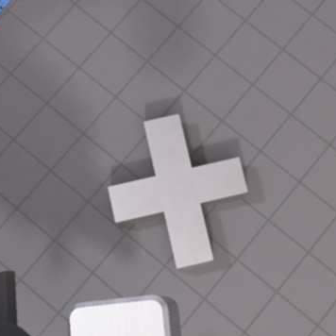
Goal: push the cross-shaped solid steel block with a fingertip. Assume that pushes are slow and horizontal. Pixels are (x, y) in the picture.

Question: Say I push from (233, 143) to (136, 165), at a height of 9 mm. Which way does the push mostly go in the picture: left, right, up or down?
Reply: left

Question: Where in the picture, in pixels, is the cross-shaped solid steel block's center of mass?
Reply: (178, 192)

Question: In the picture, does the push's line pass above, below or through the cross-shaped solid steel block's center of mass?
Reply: Above it

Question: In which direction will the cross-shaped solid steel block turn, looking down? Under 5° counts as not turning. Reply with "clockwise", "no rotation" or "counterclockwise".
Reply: counterclockwise
